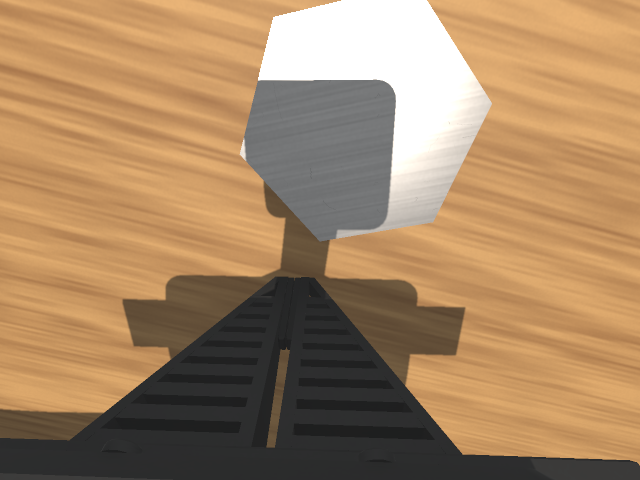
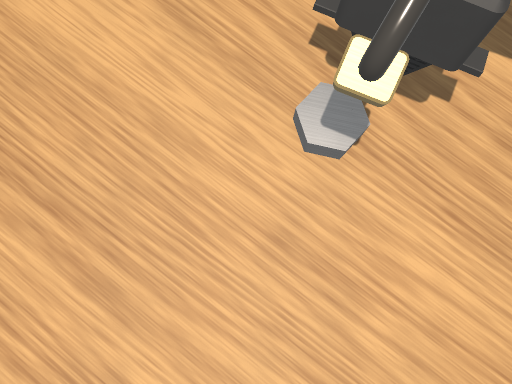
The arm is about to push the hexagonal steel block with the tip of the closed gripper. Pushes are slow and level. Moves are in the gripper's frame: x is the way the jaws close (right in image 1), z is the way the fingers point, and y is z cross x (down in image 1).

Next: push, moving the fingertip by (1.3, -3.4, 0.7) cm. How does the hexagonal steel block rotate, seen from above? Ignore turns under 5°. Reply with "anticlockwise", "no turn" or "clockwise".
no turn
